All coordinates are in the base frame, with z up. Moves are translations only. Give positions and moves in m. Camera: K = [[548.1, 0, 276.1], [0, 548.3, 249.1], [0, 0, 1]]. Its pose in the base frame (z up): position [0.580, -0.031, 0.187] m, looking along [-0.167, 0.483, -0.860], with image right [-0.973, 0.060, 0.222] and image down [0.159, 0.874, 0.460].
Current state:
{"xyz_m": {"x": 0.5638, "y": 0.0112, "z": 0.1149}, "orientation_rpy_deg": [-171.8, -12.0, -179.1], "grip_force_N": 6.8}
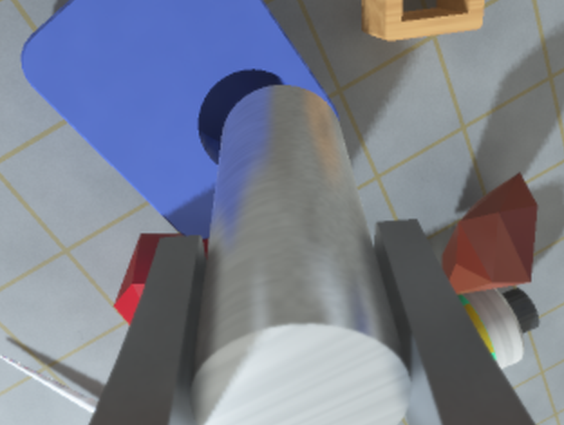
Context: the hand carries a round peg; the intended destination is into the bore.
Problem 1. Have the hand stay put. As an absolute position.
{"x": 0.5638, "y": 0.0112, "z": 0.1149}
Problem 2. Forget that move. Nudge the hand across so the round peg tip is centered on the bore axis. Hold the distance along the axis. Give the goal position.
{"x": 0.5651, "y": 0.0149, "z": 0.1149}
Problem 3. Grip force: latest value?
6.8 N
